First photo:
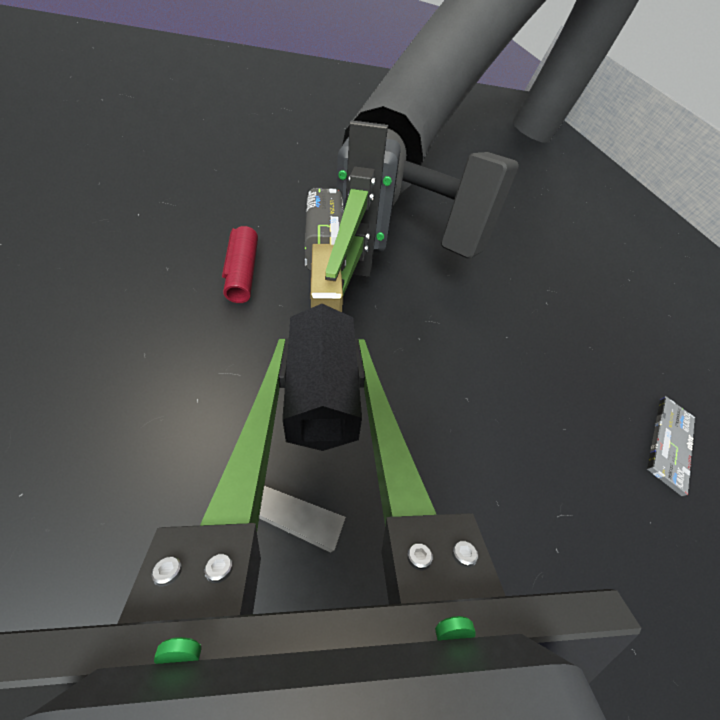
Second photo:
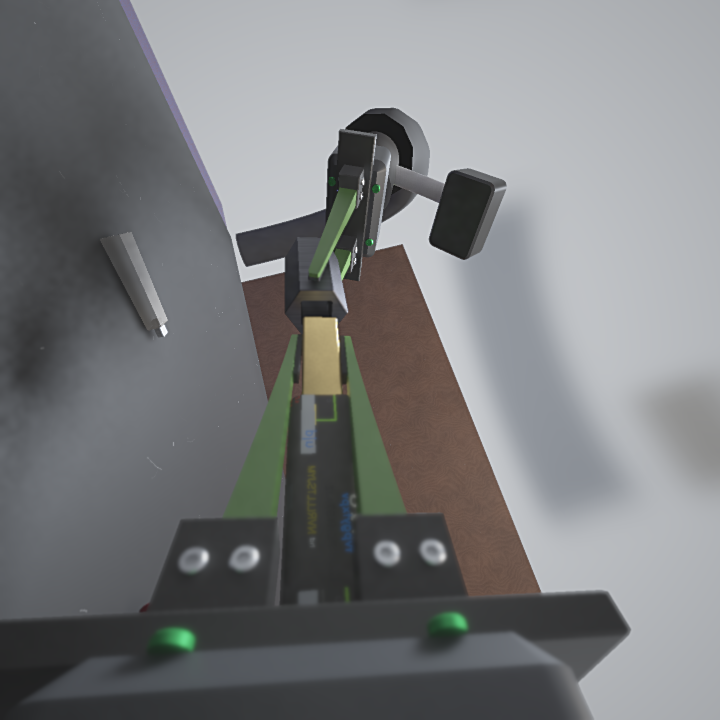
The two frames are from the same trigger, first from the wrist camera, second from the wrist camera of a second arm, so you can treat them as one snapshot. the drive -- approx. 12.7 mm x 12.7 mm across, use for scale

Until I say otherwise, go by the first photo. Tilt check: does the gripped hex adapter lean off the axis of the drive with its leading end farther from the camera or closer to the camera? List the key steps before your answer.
If it were straight, the gripped hex adapter would be seen about 41° from end-on
It's seen about 44° from end-on
Its back end leans 44 - 41 = 3° farther from the camera, so its leading end points closer to the camera
Final answer: closer

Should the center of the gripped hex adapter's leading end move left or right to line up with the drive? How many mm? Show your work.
Leading end at (322, 329), drive at (326, 308)
Gap along the axis ≈ 12.2 mm
Pushed straight on, it lands at (322, 309)
Its miss has a component of 4.7 px left
Scale that way ≈ 2.47 px/mm
Offset = 4.7 / 2.47 = 1.9 mm
Final answer: right, 1.9 mm

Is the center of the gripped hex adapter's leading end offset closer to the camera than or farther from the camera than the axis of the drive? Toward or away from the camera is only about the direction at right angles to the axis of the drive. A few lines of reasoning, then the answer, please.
The first photo: leading end at (322, 329), drive at (326, 308)
The second photo: leading end at (316, 313), drive at (319, 328)
Let g be the gap along the axis, d the offset away from the first photo's camera, and s the offset to the right in the first photo
s ≈ -1.9 mm
In the first photo it looks 8.2 mm out along the axis: 0.62 g + 0.79 d + 0.01 s = 8.2
In the second photo it looks -1.0 mm across the axis (right is positive): -1.0 d + 0.06 s = -1.0
Solving: g = 12.1 mm, d = 0.9 mm
Final answer: farther
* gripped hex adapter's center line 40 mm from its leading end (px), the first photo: (322, 419)
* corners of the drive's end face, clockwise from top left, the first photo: (313, 297), (340, 297), (339, 318), (313, 318)
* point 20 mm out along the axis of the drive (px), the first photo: (327, 341)
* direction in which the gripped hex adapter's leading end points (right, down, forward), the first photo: [-0.07, -0.75, 0.65]
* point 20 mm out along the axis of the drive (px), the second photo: (318, 298)
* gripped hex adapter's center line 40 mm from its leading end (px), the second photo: (311, 263)
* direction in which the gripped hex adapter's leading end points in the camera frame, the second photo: [0.14, 0.71, -0.69]
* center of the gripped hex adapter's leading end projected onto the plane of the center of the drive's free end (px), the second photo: (317, 332)
